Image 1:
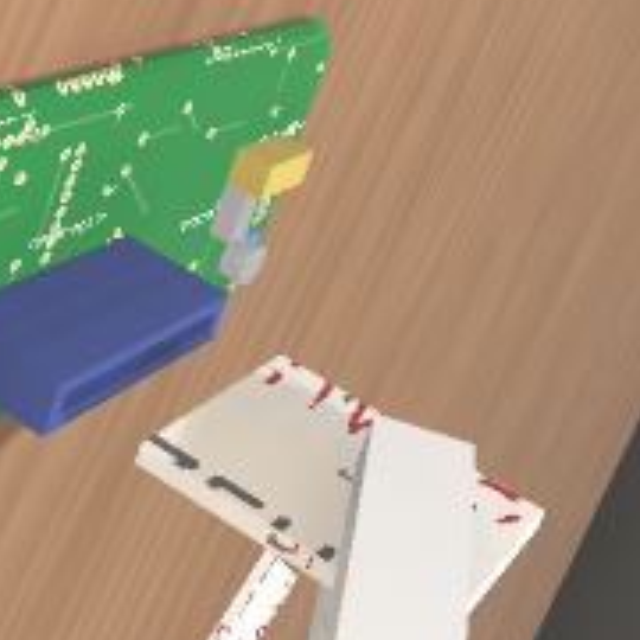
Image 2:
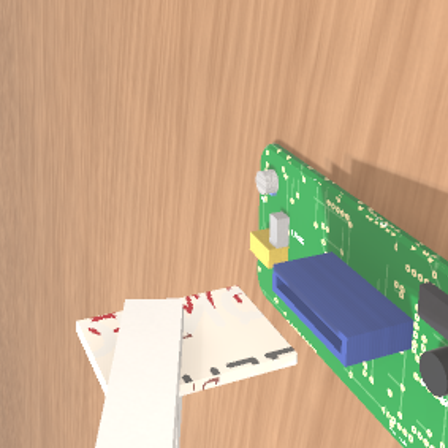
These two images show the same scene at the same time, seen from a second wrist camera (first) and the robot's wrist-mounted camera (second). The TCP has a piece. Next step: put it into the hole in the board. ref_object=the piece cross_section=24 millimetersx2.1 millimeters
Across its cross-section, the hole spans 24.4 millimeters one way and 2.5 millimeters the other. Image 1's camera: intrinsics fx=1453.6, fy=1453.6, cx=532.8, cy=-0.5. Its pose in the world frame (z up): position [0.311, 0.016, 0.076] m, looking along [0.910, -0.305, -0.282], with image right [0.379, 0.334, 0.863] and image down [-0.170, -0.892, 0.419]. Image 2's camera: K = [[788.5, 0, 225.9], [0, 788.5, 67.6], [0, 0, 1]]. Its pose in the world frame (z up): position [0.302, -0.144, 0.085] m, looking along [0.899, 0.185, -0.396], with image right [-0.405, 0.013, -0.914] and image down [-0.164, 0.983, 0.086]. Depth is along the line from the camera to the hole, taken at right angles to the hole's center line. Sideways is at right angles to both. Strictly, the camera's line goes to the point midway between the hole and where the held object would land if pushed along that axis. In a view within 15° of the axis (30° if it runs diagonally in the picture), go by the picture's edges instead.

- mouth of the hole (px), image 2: (306,311)
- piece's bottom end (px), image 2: (265,321)
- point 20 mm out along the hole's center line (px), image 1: (309,462)
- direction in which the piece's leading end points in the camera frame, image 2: [0.91, -0.09, 0.40]
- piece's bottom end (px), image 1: (212,403)
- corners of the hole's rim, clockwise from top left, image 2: (276,274), (341,340), (341,353), (275,286)
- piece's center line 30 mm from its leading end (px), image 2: (105,361)
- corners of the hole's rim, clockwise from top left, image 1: (66,393), (216,311), (209,331), (58,416)
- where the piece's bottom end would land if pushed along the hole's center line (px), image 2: (306,311)
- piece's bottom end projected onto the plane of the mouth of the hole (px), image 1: (143,360)
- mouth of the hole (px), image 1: (143,359)
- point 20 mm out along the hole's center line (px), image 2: (207,335)
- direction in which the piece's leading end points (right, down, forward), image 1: [-0.86, -0.42, 0.29]
